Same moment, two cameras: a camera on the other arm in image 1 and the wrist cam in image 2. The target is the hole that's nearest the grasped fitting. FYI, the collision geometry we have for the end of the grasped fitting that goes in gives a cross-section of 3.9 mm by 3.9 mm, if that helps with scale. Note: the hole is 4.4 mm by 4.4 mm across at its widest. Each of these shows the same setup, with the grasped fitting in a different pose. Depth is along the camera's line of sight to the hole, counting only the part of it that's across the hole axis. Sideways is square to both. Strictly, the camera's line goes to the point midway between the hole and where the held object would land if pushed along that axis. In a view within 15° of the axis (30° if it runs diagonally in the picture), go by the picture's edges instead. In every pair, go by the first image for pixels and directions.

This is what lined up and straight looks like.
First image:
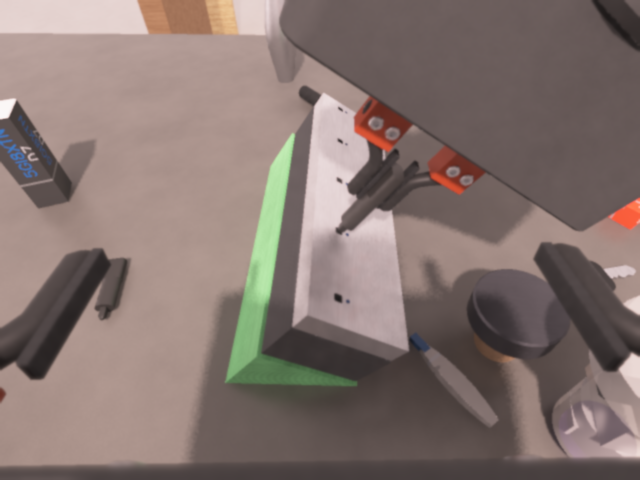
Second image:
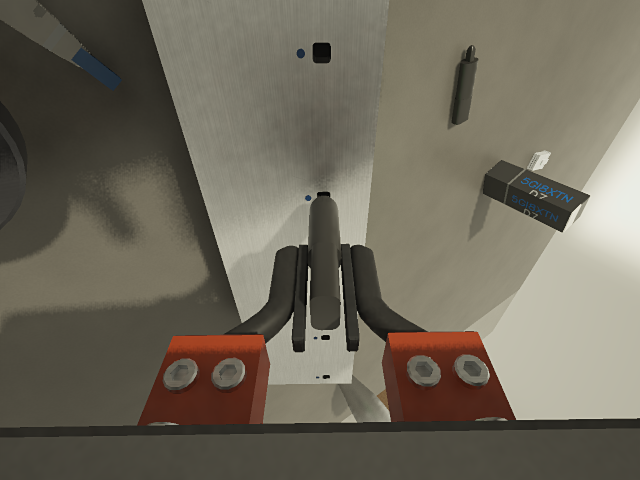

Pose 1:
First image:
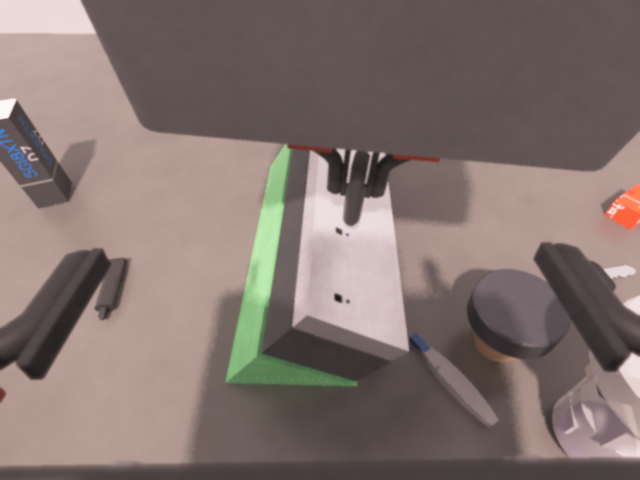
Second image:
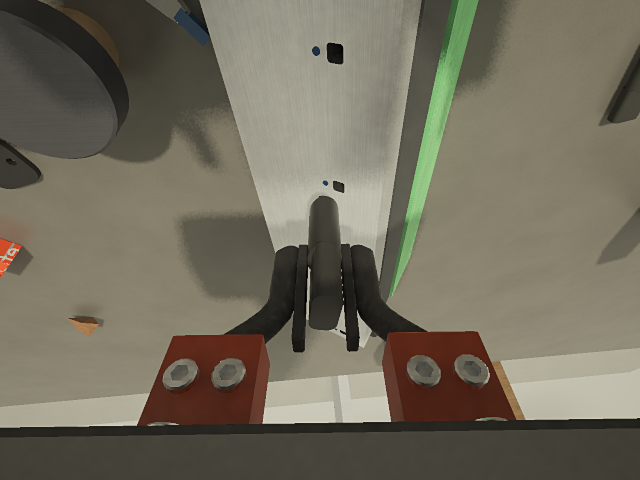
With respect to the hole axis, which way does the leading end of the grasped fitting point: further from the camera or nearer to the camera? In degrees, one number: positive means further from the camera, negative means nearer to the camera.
26
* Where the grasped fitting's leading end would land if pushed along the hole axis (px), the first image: (342, 232)

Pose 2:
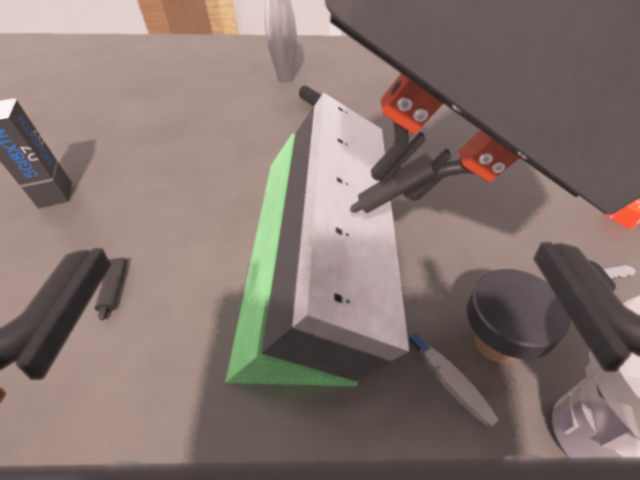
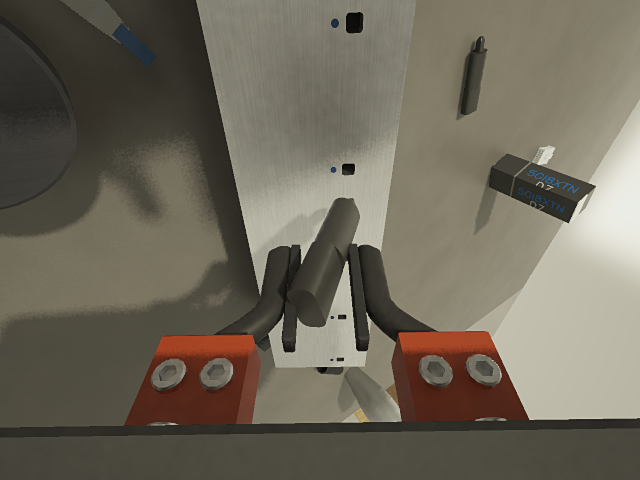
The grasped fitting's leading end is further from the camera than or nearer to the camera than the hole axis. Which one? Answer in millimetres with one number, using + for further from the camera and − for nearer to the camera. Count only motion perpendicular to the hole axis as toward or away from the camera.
4.7
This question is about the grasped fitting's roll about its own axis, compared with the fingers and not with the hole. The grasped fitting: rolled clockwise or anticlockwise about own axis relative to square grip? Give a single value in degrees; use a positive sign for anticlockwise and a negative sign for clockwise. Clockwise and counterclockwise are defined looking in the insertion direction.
17
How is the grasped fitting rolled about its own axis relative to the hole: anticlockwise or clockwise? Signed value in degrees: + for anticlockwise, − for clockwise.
17
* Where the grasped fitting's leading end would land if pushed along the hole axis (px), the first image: (338, 223)

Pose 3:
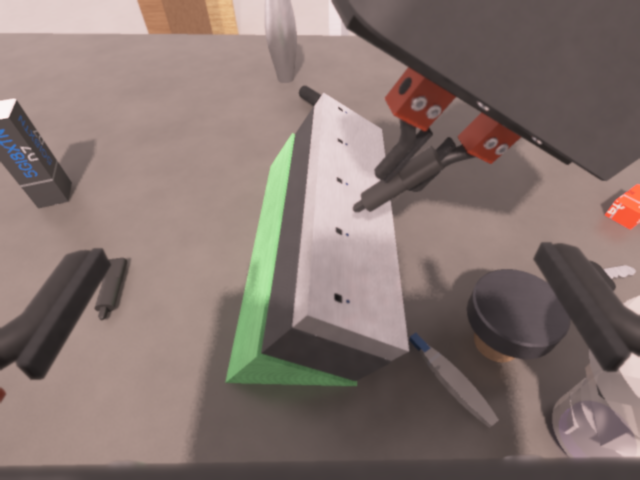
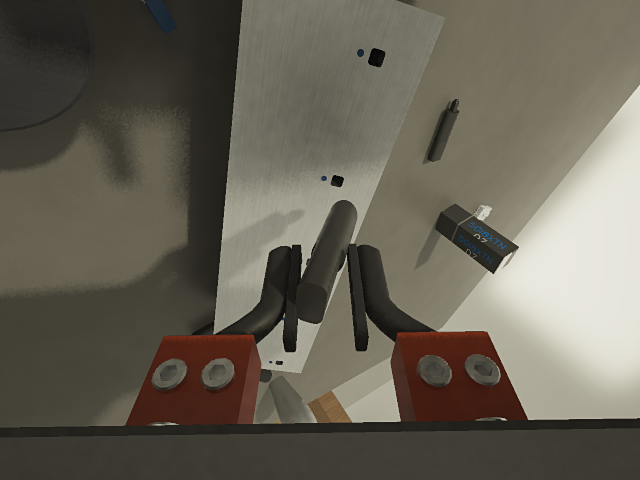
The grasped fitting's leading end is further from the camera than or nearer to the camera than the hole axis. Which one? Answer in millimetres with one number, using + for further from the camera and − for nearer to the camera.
-1.4
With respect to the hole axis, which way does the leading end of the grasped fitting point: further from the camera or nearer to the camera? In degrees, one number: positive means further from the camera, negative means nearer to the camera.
-9
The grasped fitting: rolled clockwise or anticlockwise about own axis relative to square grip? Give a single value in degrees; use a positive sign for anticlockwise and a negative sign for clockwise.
-8
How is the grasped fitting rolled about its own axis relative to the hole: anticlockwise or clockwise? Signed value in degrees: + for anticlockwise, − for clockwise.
8
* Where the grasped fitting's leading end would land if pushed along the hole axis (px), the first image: (335, 229)

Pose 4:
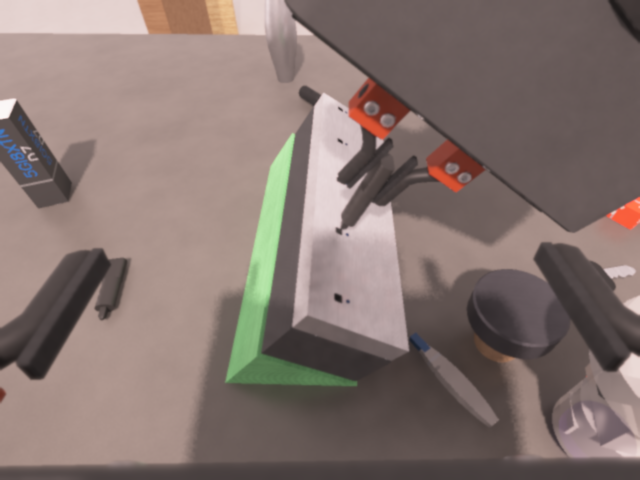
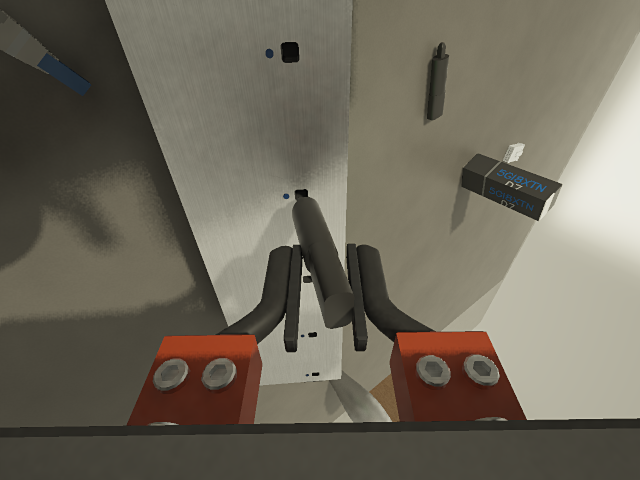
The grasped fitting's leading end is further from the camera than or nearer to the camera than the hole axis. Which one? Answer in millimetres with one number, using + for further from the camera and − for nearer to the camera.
0.0
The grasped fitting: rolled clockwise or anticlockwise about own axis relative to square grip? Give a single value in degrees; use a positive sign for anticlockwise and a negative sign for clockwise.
0
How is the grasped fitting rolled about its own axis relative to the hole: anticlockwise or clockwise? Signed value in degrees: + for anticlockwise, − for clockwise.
-1
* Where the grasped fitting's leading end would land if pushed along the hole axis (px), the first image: (339, 231)
